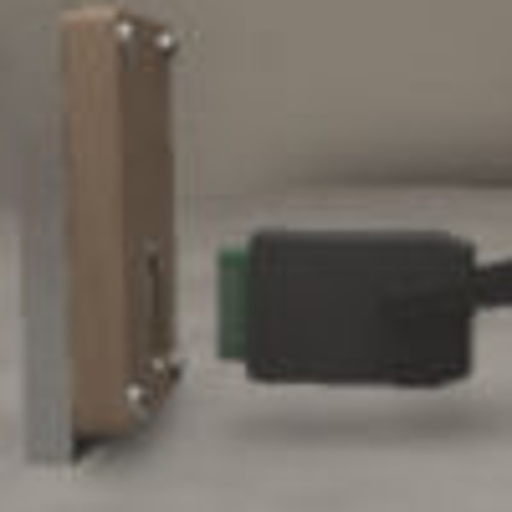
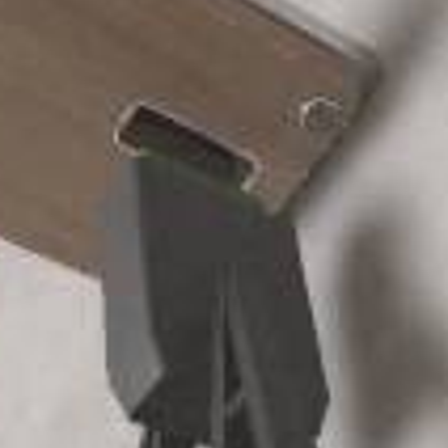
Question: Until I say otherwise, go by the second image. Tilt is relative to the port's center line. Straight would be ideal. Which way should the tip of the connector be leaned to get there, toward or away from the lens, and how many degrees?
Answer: Away from the lens, 4°

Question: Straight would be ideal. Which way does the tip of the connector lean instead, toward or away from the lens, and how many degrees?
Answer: Toward the lens, 4°

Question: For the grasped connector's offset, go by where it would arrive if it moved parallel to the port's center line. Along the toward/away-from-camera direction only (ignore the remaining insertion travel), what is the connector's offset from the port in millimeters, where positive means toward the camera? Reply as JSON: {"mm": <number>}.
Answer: {"mm": 1.2}
